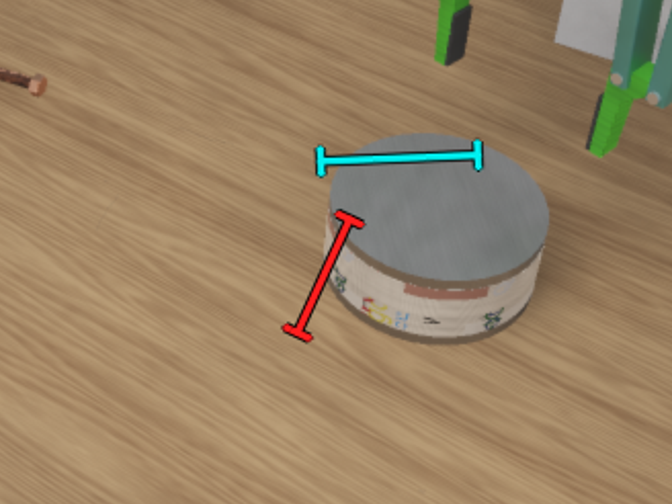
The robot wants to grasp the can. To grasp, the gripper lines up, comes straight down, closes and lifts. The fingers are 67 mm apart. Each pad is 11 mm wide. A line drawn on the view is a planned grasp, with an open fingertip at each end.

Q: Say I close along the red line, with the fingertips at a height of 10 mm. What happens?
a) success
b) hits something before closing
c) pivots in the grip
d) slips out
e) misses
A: b
